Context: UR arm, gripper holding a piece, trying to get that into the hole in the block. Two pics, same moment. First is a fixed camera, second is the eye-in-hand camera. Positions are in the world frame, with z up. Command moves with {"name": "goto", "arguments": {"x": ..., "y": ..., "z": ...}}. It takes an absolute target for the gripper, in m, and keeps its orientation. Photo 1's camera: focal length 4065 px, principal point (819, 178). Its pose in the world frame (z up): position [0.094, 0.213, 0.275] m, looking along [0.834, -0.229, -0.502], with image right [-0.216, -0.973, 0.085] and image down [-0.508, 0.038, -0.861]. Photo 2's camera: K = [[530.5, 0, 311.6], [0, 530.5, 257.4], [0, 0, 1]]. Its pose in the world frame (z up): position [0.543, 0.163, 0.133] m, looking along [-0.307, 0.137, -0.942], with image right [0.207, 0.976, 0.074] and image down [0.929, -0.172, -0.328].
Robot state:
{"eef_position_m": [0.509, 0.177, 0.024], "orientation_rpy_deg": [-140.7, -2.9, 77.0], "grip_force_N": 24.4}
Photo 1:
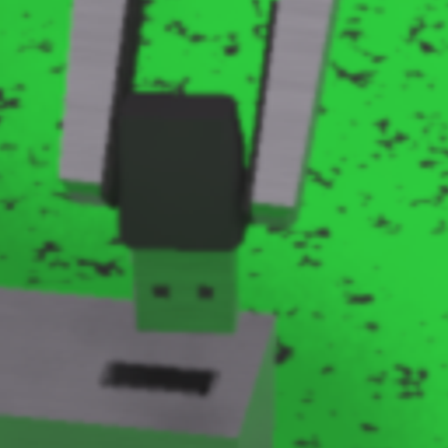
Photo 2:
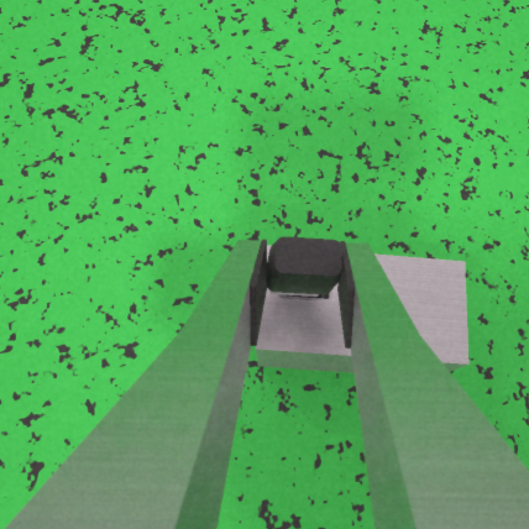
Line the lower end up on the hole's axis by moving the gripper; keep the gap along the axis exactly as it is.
{"name": "goto", "arguments": {"x": 0.508, "y": 0.180, "z": 0.024}}
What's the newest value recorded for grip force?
24.4 N
